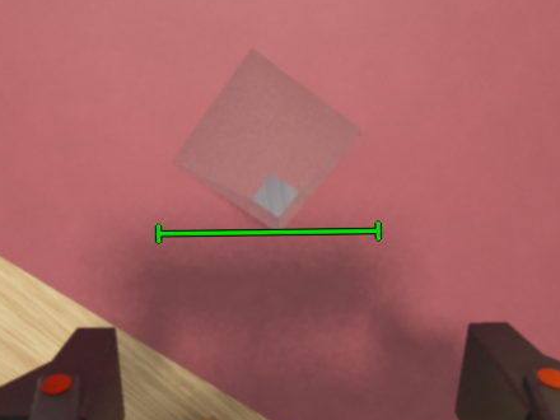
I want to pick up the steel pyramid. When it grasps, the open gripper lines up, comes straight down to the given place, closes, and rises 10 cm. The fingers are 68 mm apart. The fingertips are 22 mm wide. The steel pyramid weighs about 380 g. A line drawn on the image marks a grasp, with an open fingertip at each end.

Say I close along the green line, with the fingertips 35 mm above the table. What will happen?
It slips out as the fingers close.
